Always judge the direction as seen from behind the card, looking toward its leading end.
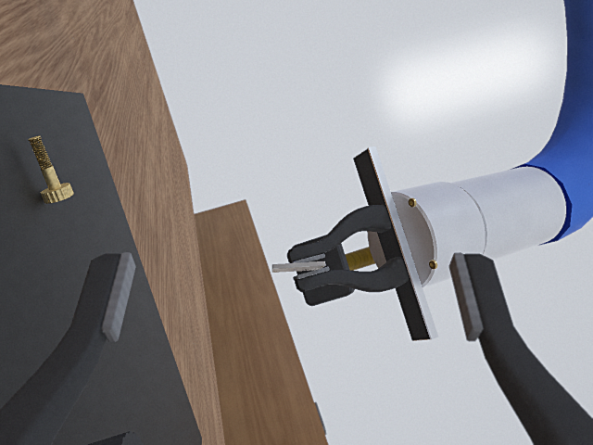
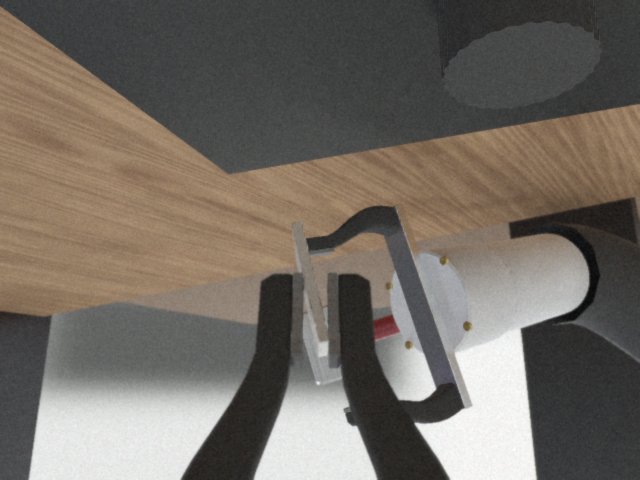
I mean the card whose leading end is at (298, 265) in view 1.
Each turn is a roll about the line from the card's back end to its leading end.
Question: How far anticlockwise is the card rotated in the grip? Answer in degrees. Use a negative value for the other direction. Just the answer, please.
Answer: +13
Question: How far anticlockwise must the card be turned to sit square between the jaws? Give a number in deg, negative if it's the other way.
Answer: -13
